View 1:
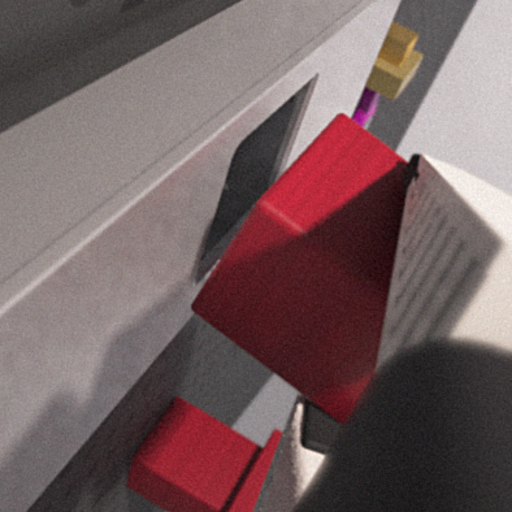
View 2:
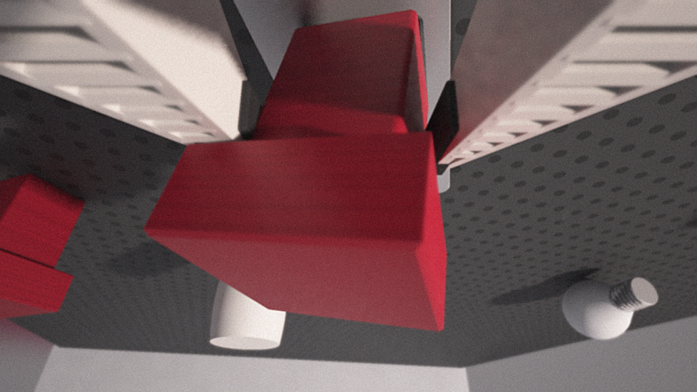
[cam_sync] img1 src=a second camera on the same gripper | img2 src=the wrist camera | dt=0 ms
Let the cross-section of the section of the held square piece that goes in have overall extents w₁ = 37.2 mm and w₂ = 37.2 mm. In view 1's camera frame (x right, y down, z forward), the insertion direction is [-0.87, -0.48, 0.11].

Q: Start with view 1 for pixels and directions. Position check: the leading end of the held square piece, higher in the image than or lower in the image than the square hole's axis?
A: lower
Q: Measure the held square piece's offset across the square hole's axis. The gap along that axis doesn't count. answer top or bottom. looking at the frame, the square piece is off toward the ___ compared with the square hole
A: bottom
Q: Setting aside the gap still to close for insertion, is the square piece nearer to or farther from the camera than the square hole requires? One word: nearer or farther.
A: nearer
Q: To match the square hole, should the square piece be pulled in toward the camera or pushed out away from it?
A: Pushed out
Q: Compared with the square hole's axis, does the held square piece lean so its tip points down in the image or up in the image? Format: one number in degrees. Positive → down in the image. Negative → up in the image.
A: -8
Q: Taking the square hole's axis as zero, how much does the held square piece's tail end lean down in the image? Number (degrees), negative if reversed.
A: 8
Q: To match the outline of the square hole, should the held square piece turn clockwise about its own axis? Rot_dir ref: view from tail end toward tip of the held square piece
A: yes
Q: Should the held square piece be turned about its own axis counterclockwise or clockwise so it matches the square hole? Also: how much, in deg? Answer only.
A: clockwise, 3°
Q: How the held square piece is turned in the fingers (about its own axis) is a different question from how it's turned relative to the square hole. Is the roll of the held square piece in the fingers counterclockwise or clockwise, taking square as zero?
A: counterclockwise
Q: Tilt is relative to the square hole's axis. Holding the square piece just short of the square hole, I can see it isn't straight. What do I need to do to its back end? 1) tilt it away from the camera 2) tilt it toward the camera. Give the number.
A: 2
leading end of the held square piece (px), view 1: [265, 207]
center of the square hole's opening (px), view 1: [258, 177]
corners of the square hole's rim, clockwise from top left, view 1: [236, 148], [318, 74], [273, 197], [194, 285]
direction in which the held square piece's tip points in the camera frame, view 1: [-0.80, -0.60, 0.00]
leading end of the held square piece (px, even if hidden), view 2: [366, 71]
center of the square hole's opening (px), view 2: [369, 78]
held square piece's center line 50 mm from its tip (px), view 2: [336, 201]
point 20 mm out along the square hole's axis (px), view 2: [371, 118]
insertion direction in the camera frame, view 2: [0.00, -0.84, 0.54]
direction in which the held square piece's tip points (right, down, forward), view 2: [0.18, -0.84, 0.50]
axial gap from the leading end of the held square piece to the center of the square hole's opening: 5.8 mm
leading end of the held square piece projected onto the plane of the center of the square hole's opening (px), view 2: [365, 59]
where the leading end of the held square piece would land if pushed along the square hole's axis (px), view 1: [241, 194]
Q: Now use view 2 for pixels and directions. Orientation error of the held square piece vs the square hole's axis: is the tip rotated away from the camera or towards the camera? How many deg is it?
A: towards, 1°
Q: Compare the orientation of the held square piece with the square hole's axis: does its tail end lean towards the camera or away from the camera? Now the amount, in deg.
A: away, 1°
